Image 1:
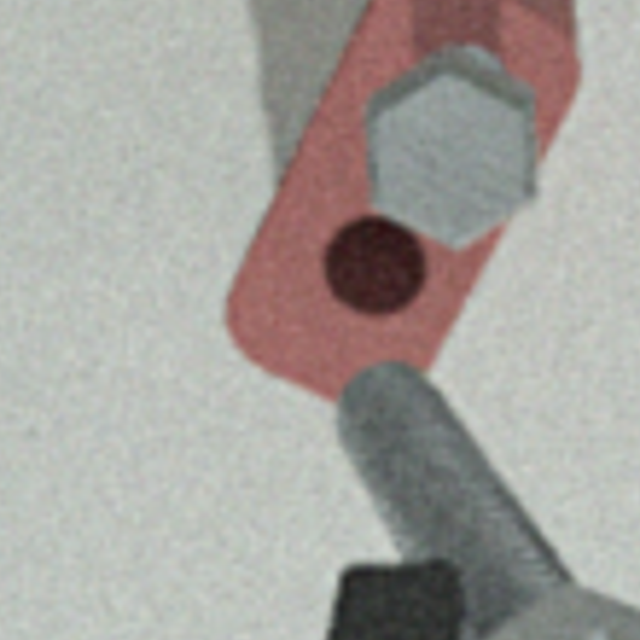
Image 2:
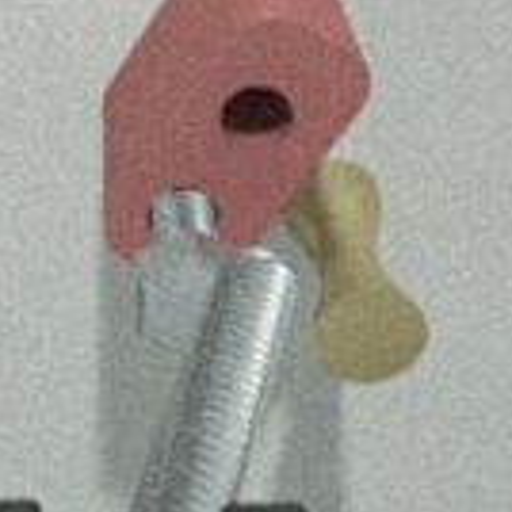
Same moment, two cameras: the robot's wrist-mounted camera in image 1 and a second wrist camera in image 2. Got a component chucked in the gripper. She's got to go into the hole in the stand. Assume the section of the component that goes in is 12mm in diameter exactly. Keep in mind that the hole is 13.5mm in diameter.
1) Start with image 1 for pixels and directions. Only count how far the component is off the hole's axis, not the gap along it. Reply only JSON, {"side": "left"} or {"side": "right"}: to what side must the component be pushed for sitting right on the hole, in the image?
{"side": "left"}

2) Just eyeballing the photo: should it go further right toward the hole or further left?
It should go further left.

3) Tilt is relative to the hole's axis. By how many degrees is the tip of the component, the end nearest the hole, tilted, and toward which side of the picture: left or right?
15° to the left

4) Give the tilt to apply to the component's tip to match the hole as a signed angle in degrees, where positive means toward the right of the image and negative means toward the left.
+15°

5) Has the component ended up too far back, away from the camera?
No

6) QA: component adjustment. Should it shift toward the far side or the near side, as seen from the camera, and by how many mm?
Far side, 1 mm

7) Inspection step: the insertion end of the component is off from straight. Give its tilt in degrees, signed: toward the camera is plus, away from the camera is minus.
-5°
